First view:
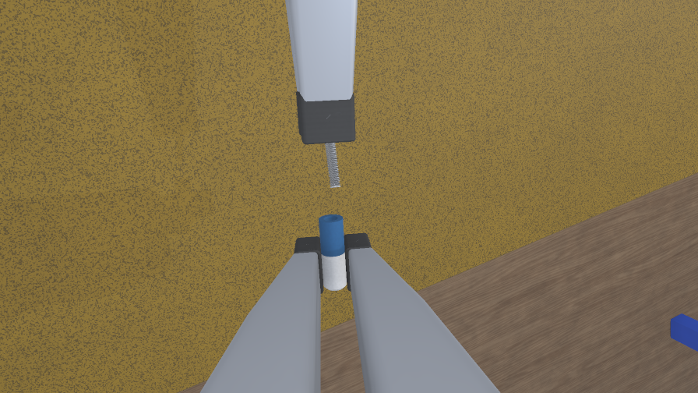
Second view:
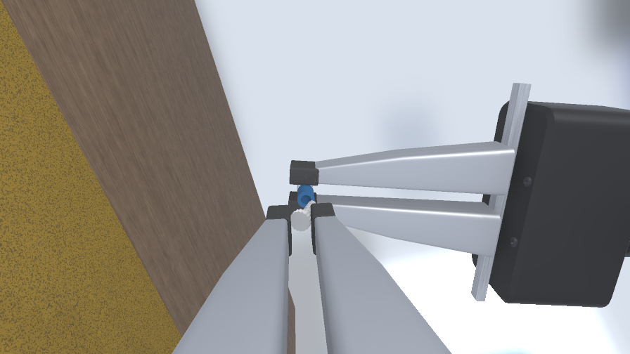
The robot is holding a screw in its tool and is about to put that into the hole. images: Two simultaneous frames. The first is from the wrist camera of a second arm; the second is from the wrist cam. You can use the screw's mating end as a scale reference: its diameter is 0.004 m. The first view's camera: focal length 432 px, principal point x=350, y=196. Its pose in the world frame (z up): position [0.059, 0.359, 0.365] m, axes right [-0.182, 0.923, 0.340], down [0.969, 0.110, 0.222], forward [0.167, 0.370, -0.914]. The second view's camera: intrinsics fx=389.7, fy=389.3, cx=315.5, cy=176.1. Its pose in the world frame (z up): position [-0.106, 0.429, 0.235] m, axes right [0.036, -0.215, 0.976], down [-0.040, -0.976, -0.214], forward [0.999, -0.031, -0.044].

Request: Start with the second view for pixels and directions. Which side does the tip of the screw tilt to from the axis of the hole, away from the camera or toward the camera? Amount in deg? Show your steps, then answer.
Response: Tip at x=312, y=204
20 mm back along its center line: x=300, y=221
If it were straight, that would be at x=314, y=220
The difference has a component of 0.4 px away from the camera
At about 2.11 px/mm, that's 0.4 / 2.11 = 0.2 mm
Its back end leans asin(0.2 / 20) = 1° that way, so its tip points toward the camera
Answer: 1° toward
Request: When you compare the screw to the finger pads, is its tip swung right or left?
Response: Right
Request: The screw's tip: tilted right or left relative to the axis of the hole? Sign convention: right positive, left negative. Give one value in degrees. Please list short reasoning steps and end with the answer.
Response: Tip at x=312, y=204
20 mm back along its center line: x=300, y=221
If it were straight, that would be at x=314, y=220
The difference has a component of 14.3 px left
At about 2.28 px/mm, that's 14.3 / 2.28 = 6.3 mm
Its back end leans asin(6.3 / 20) = 18° that way, so its tip points right
Answer: 18
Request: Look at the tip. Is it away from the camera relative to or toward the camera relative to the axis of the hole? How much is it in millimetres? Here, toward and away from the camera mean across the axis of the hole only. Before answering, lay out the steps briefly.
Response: The second view: tip at x=312, y=204, hole at x=306, y=199
The first view: tip at x=335, y=187, hole at x=330, y=218
Let g be the gap along the axis, d the offset away from the second view's camera, and s the offset to the right in the second view
s ≈ 3.0 mm
In the second view it looks 2.3 mm out along the axis: 0.34 g + 0.94 d - 0.02 s = 2.3
In the first view it looks 10.9 mm out along the axis: 0.94 g - 0.05 d - 0.33 s = 10.9
Solving: g = 12.5 mm, d = -2.0 mm
Answer: 2.0 mm toward
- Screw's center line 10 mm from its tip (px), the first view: x=332, y=159
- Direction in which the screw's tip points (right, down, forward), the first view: [0.12, 0.99, -0.02]
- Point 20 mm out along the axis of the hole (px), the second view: x=307, y=214
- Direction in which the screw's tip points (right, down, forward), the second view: [0.26, -0.31, 0.91]
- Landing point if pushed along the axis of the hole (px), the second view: x=311, y=195
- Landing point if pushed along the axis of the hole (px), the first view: x=337, y=220
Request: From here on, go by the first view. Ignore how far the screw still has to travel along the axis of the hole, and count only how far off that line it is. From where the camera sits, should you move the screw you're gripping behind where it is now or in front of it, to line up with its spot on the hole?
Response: Behind
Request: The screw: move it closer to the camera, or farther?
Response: Farther
